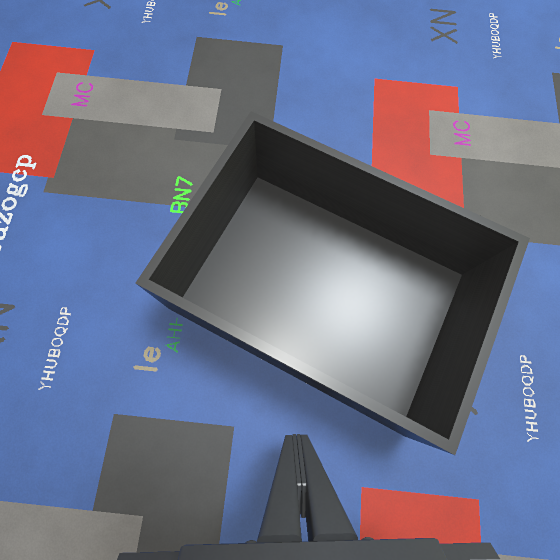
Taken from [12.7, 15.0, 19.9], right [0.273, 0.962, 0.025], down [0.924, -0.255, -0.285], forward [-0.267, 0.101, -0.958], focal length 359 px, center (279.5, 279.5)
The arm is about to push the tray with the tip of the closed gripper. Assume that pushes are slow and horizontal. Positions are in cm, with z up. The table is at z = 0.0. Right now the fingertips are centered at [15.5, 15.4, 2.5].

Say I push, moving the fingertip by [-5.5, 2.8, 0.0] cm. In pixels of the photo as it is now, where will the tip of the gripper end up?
[318, 315]

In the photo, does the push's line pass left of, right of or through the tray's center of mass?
Through it

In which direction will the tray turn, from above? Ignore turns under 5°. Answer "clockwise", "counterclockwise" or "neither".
neither
